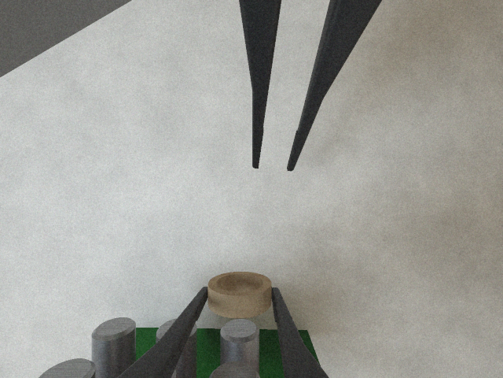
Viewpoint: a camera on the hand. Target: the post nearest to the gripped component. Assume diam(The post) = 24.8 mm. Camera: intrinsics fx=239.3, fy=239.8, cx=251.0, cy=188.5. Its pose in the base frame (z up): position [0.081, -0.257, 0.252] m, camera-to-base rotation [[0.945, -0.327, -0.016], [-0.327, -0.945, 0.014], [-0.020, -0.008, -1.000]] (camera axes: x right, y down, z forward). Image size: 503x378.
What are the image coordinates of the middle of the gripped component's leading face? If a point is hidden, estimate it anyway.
(239, 302)

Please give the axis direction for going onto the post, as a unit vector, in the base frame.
[-0.33, -0.94, 0.00]

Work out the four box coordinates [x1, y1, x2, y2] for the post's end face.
[223, 318, 256, 337]

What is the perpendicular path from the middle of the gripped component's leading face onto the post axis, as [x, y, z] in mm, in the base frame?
[-0.4, 0.1, -7.8]

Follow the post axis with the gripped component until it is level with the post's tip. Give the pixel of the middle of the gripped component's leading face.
(239, 335)

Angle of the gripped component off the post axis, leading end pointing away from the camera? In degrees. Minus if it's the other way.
0.0

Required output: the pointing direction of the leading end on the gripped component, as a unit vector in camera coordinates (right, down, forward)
[0.00, 1.00, -0.01]

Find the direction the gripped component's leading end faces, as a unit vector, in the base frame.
[-0.33, -0.94, 0.00]

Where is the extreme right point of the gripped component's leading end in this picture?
(271, 301)

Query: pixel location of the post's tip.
(240, 327)

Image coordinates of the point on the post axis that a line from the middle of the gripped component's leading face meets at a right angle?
(240, 296)

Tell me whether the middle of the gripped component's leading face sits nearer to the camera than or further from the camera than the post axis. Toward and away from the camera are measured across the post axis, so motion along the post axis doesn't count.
nearer

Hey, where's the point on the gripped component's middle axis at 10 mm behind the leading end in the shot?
(239, 285)
